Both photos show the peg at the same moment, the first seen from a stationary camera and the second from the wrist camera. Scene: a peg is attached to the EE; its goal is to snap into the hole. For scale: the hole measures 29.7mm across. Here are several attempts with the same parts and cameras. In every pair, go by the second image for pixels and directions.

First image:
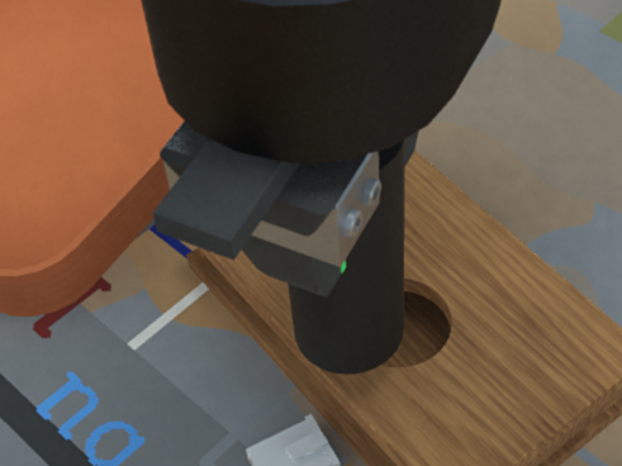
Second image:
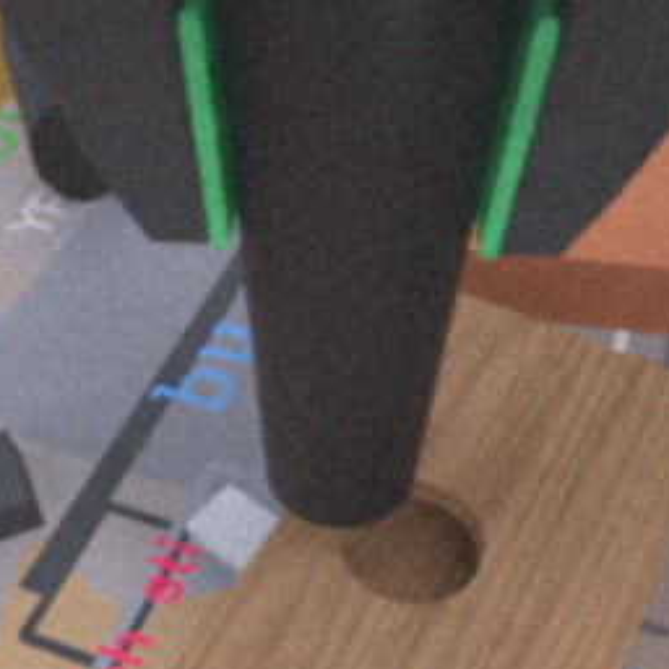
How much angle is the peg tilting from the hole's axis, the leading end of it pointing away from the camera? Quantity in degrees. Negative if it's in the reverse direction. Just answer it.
0
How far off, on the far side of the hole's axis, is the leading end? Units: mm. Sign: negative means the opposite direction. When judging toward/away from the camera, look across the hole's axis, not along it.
+6
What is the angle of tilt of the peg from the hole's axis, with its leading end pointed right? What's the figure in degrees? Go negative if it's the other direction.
0
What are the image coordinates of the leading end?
[340, 464]

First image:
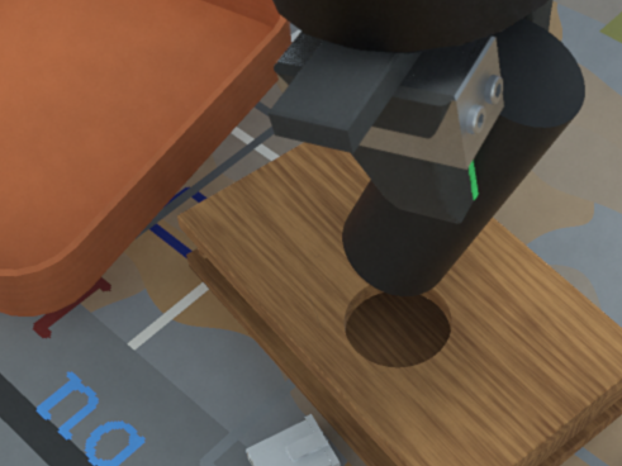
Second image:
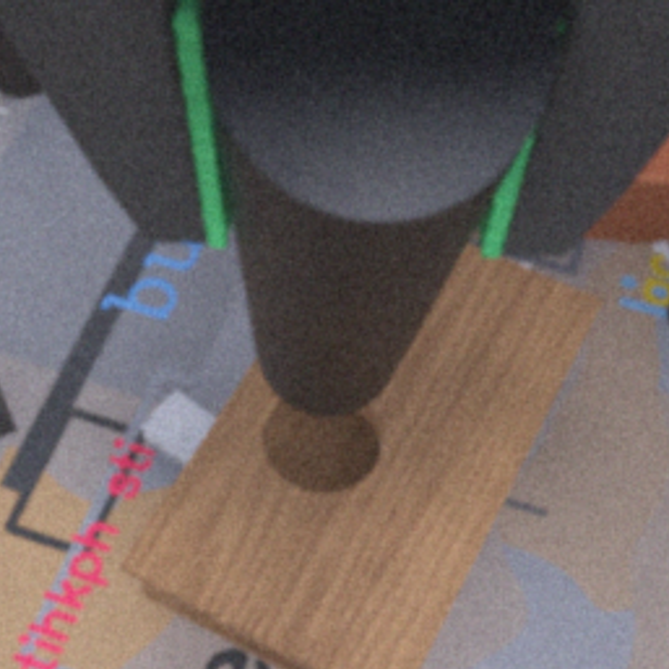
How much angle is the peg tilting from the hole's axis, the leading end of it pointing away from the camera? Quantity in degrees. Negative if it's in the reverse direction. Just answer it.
+22
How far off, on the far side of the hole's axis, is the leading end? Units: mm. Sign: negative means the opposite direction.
+1
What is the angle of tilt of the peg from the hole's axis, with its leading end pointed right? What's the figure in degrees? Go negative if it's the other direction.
-2
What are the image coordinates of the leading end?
[328, 341]
